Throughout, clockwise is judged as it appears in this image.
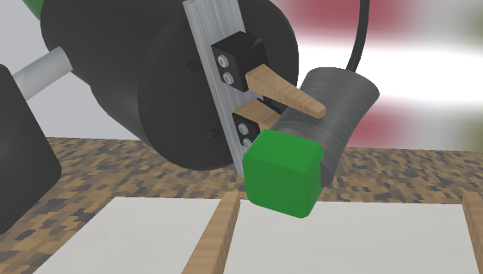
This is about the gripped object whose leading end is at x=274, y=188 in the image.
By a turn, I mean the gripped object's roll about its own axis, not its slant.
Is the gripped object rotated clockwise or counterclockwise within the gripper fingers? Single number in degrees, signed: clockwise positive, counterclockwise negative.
9
